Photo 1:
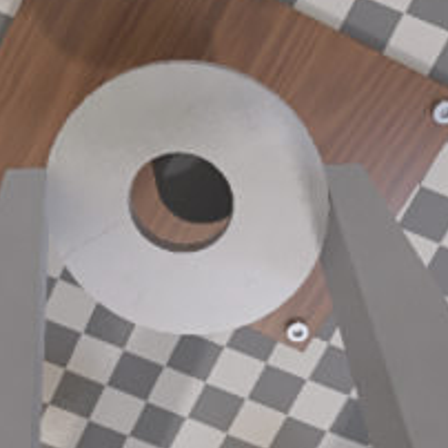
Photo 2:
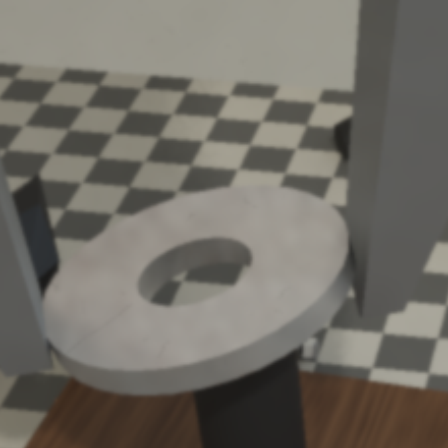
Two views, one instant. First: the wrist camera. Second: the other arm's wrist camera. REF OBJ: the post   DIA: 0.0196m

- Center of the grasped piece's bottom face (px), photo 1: (182, 195)
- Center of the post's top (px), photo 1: (204, 182)
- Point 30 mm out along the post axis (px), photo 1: (227, 245)
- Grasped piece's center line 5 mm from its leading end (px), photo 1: (180, 202)
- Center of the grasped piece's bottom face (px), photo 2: (204, 296)
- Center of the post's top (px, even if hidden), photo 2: (238, 323)
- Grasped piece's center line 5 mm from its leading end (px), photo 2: (195, 272)
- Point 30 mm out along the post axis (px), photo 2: (219, 176)
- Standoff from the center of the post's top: 6.9 mm
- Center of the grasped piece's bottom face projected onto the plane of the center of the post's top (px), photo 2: (209, 328)
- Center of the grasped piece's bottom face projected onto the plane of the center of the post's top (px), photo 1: (178, 182)
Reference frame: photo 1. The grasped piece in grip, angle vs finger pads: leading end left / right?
Right
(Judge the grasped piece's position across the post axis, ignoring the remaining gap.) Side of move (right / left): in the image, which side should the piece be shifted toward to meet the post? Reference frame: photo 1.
Right
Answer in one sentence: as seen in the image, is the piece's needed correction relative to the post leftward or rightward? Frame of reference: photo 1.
Its needed correction is rightward.
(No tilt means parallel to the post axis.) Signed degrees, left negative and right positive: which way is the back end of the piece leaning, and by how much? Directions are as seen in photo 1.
-9°
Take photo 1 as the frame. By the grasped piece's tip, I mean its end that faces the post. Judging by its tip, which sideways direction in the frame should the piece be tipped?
Left
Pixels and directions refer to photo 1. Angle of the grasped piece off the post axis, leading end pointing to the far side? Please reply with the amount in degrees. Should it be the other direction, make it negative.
7
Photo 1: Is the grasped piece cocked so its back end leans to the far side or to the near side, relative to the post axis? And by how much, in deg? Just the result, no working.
Near side, 7°
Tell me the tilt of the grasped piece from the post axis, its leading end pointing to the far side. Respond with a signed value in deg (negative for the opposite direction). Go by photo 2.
-4
